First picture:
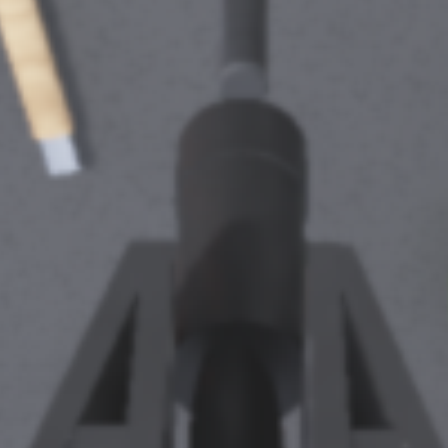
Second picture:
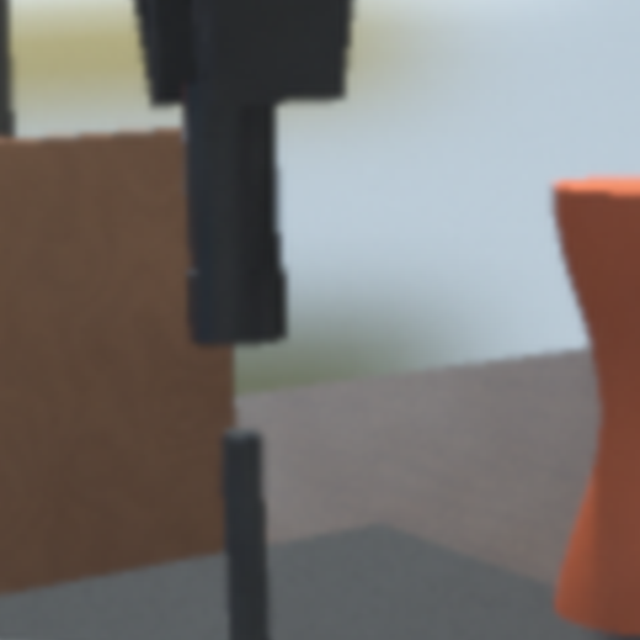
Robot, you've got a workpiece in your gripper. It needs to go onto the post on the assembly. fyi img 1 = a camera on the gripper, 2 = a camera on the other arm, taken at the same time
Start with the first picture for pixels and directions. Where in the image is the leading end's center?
(242, 150)
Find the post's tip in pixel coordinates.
(243, 87)
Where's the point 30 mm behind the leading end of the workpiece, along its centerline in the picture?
(239, 370)
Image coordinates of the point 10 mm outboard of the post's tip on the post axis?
(242, 145)
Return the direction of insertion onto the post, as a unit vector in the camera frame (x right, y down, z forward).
[0.01, -0.55, 0.84]
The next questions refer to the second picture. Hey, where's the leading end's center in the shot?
(239, 339)
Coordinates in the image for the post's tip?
(241, 431)
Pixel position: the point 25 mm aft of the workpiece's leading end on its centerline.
(229, 127)
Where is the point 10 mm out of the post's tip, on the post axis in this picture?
(237, 349)
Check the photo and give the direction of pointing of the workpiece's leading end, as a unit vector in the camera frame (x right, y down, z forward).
[0.04, 0.96, 0.27]
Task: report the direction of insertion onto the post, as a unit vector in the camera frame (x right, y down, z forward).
[0.03, 0.96, 0.27]
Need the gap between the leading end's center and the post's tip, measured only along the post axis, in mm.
11.2 mm
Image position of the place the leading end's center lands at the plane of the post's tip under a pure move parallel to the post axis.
(242, 431)
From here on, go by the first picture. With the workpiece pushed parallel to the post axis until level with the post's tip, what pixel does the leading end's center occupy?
(243, 85)
